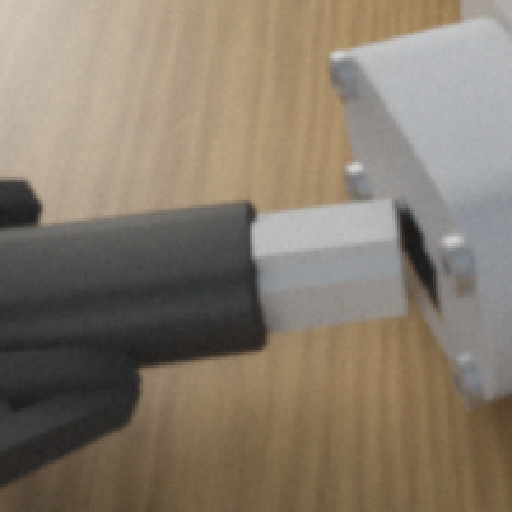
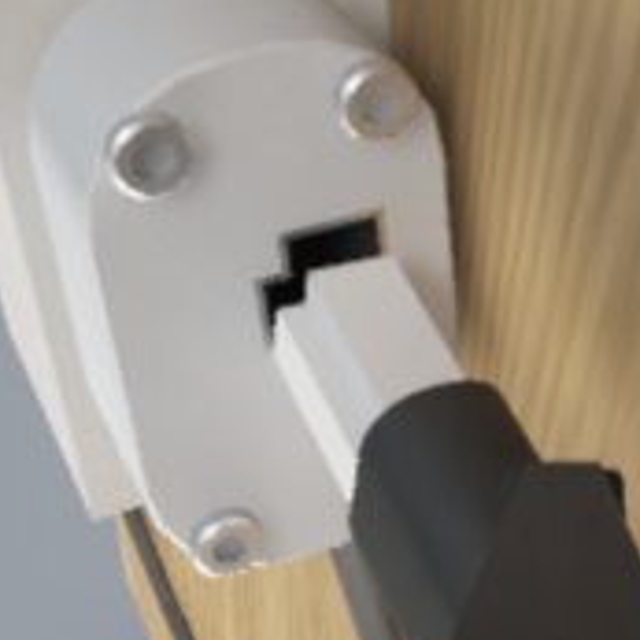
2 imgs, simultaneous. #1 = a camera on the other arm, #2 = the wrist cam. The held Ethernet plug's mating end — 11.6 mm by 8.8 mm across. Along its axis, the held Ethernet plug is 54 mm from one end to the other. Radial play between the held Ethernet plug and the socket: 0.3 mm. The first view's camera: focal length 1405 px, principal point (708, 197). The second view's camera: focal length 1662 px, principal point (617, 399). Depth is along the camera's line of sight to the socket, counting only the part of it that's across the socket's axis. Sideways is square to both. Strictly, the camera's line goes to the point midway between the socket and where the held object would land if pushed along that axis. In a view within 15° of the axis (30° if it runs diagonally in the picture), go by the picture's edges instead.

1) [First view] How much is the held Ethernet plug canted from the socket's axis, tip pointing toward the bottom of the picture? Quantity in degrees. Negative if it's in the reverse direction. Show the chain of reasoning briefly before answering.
Tip at (401, 255)
30 mm back along its center line: (113, 293)
If it were straight, that would be at (118, 341)
The difference has a component of 49.0 px toward the top of the picture
At about 9.58 px/mm, that's 49.0 / 9.58 = 5.1 mm
Its rear end leans asin(5.1 / 30) = 10° that way, so its tip points toward the bottom of the picture
=> 10
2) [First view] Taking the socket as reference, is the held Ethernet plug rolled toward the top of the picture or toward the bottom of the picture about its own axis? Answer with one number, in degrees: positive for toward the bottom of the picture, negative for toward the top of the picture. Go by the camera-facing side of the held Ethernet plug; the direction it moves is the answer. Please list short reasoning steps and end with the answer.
Across its tip, its midline runs from (396, 218) to (406, 294)
Matched to the socket, that would run from (397, 222) to (405, 291)
So it's rolled about 6° toward the bottom of the picture
=> 6
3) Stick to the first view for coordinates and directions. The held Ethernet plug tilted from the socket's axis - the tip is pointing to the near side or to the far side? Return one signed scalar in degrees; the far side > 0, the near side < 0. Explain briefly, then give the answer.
If it were straight, the held Ethernet plug would be seen about 79° from end-on
It's seen about 90° from end-on
Its rear end leans 90 - 79 = 11° to the far side, so its tip points to the near side
=> -11
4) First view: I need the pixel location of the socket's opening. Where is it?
(418, 258)
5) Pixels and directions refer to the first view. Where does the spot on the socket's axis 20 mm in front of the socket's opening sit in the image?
(236, 314)
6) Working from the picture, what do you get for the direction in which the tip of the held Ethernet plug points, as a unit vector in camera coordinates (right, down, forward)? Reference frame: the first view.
[0.97, -0.12, 0.21]
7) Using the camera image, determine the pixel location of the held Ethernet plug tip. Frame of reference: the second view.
(343, 315)
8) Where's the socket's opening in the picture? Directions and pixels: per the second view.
(339, 295)
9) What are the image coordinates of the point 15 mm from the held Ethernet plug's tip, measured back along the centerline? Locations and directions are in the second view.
(423, 460)
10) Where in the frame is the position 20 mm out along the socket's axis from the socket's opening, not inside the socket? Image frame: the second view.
(445, 438)
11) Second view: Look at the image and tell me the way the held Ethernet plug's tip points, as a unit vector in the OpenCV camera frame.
[-0.47, -0.72, 0.51]
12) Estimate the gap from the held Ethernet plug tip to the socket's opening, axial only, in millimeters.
1.7 mm
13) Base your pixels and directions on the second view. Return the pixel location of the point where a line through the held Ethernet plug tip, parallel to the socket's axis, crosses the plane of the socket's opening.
(335, 305)
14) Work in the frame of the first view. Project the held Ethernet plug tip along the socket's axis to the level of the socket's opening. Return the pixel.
(415, 251)
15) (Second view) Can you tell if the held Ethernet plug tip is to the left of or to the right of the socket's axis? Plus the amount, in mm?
left, 0.7 mm
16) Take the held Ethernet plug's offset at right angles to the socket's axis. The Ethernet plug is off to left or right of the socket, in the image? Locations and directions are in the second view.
Left
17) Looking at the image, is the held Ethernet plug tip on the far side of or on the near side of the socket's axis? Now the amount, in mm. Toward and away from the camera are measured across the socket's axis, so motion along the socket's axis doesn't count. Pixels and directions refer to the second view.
far side, 0.5 mm
